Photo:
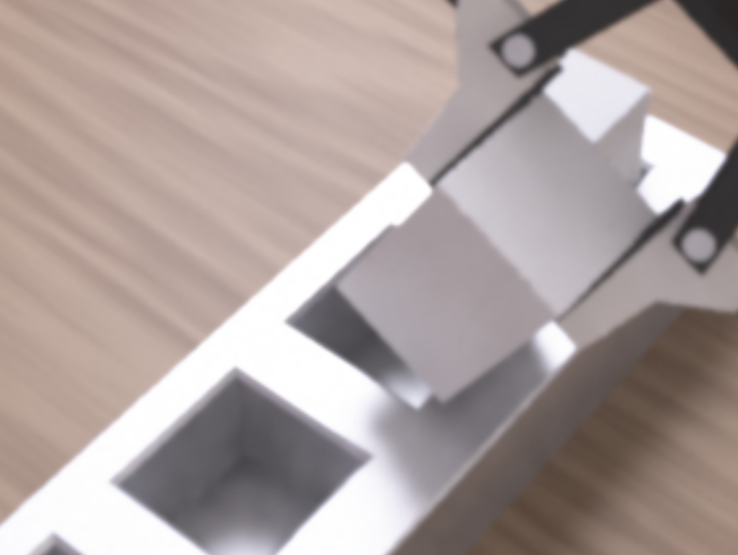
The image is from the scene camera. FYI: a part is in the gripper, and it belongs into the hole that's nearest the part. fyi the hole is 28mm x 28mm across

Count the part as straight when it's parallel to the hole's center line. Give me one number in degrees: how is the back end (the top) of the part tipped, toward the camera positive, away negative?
+19°
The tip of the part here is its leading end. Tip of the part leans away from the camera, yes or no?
Yes
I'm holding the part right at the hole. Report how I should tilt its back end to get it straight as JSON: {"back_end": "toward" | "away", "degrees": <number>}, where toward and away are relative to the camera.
{"back_end": "away", "degrees": 19}
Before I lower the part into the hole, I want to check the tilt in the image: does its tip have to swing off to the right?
Yes
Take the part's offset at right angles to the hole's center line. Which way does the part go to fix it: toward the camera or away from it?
Away from the camera, 5 mm.
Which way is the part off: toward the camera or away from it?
Toward the camera, 5 mm.
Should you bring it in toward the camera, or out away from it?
Out away from it
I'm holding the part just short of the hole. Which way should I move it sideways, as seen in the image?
Left.
